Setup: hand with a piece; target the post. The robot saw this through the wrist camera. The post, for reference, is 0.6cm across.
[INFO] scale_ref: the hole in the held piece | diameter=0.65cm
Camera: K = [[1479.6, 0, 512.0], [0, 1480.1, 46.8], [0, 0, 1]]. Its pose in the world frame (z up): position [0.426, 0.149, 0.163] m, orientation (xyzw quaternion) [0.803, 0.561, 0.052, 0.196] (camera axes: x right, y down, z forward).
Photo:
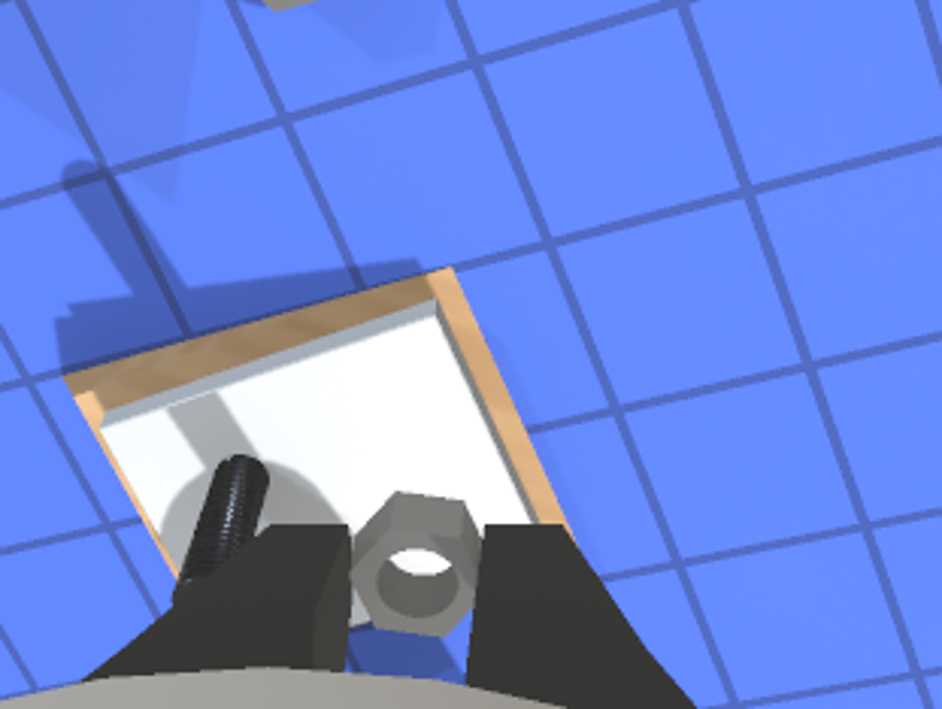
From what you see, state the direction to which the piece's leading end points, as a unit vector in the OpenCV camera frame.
[0.02, -0.33, 0.94]
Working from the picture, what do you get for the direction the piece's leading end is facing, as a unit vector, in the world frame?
[0.00, -0.12, -0.99]
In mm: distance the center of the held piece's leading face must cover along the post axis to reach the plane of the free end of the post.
11.0 mm
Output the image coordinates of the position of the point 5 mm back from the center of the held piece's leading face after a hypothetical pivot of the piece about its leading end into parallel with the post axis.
[417, 583]
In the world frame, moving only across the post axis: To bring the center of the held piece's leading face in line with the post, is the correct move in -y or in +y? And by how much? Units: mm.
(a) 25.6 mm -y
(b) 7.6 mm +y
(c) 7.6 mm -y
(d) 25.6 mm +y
a
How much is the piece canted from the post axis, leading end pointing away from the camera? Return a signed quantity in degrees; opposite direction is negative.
0
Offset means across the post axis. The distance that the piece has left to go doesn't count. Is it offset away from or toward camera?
Toward
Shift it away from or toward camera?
Away
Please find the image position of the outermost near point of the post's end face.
[207, 578]
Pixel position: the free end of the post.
[202, 603]
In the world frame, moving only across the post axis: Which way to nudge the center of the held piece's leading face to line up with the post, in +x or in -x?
+x
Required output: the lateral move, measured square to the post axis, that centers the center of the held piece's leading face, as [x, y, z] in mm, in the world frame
[6.7, -25.6, 3.3]
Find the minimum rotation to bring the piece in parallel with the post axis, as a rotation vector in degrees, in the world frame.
[0, 0, 0]
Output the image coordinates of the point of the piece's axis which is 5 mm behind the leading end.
[417, 583]
